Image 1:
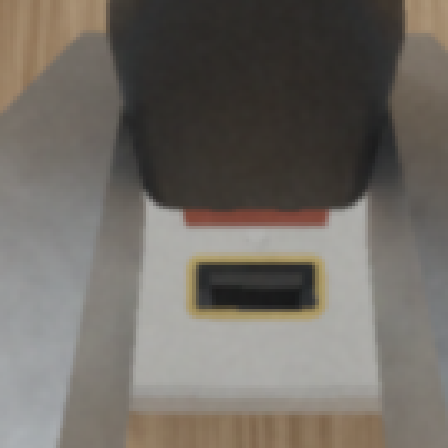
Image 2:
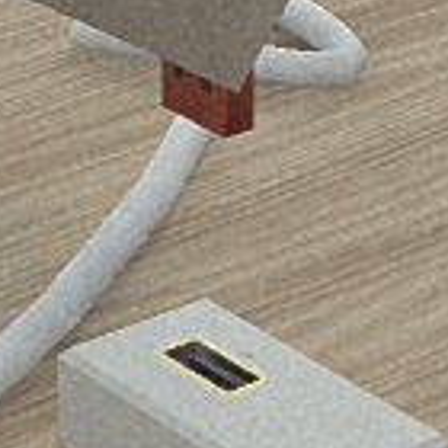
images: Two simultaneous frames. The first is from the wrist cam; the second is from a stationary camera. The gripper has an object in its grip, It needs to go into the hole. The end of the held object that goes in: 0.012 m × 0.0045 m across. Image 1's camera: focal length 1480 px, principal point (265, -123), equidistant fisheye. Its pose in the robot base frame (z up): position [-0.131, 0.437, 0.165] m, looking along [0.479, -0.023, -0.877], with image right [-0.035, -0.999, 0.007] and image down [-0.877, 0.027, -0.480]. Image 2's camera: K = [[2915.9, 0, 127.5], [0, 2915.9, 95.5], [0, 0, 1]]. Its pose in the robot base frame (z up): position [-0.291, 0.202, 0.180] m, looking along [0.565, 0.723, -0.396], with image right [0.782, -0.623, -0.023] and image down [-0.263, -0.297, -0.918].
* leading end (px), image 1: (255, 202)
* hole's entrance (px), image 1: (256, 286)
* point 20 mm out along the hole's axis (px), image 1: (256, 238)
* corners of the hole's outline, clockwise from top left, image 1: (194, 261), (317, 262), (317, 311), (194, 310)
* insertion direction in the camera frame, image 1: [-0.01, 0.48, 0.88]
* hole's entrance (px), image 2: (211, 365)
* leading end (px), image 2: (207, 118)
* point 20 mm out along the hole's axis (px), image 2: (209, 213)
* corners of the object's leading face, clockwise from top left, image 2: (160, 107), (191, 97), (256, 129), (225, 140)
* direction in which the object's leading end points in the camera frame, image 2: [0.02, 0.92, 0.39]
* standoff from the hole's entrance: 32 mm
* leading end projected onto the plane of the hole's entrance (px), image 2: (211, 365)
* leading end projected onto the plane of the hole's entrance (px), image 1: (255, 286)
